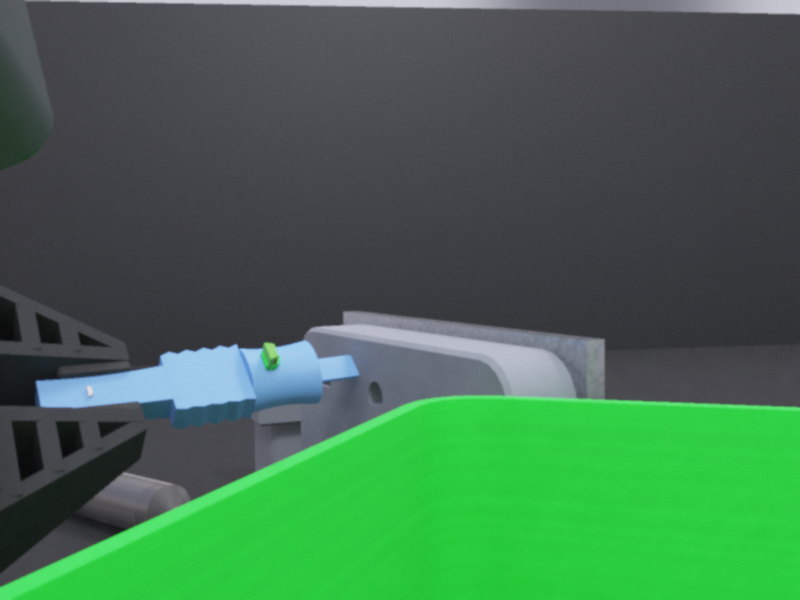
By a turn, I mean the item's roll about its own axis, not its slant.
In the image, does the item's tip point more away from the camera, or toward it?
away

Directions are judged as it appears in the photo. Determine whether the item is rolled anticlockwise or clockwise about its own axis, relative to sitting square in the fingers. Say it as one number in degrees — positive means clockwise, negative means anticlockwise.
0

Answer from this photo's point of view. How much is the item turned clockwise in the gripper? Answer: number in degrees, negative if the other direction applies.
0
